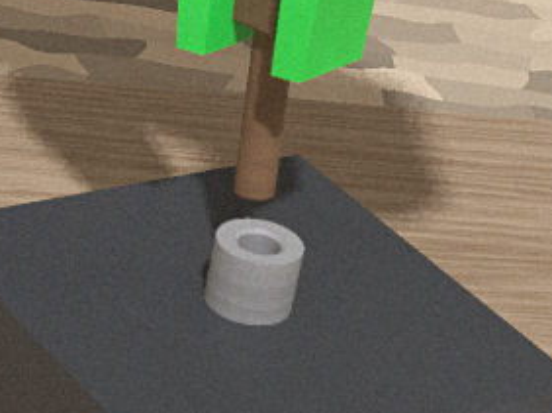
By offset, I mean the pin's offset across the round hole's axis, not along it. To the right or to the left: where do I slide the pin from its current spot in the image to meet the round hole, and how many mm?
To the right, 2.7 mm

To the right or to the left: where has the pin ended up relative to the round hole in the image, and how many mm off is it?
To the left, 2.7 mm

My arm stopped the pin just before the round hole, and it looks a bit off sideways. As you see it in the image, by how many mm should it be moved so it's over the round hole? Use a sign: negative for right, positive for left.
-2.7 mm

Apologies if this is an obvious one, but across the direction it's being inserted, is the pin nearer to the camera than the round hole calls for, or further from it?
further

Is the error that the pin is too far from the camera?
Yes

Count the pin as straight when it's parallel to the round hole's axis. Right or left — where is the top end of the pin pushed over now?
It is pushed over to the left.

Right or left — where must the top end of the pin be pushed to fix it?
It must be pushed to the right.

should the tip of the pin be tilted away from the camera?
yes

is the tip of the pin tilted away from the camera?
no
